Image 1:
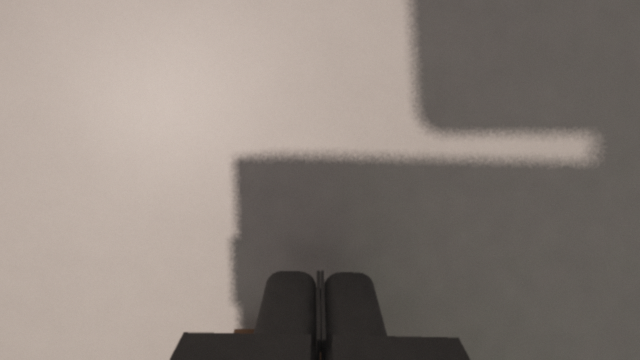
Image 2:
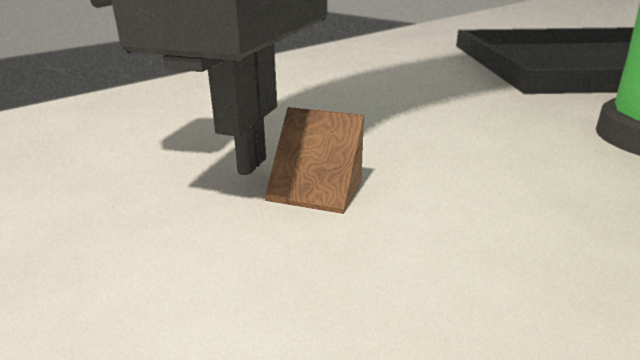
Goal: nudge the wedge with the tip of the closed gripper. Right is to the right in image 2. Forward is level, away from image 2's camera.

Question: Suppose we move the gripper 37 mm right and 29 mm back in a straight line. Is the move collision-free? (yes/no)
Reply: no
